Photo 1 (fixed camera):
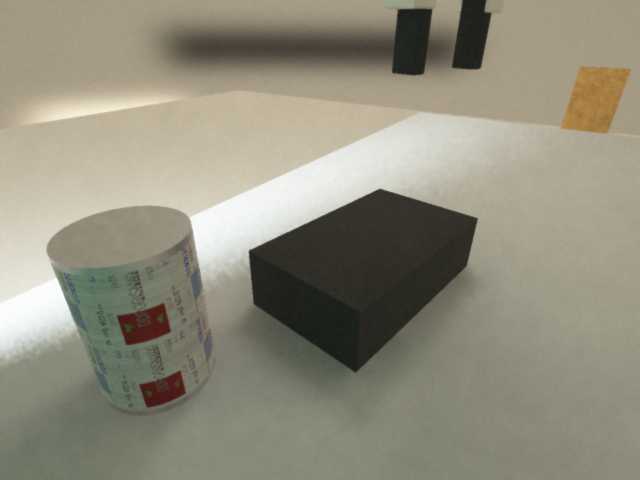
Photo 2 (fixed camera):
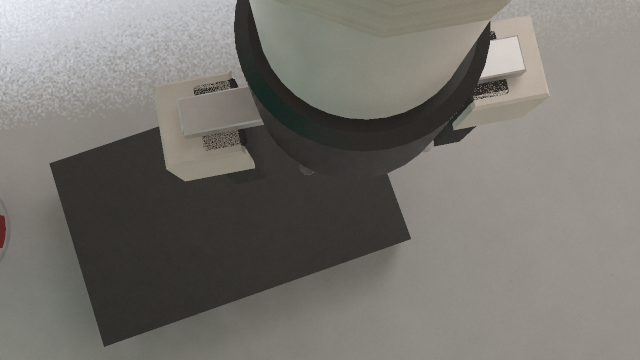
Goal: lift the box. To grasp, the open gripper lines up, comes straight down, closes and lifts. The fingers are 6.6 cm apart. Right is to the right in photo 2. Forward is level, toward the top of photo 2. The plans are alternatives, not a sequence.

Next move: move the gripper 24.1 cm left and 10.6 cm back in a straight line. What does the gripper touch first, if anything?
Nothing

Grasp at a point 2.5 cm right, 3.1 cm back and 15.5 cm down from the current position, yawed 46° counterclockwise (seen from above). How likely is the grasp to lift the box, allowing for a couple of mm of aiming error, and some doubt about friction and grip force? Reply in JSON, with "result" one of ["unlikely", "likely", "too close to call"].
{"result": "unlikely"}

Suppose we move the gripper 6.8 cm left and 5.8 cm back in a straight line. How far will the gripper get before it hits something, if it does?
All the way

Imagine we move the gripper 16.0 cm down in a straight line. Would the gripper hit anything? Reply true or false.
true
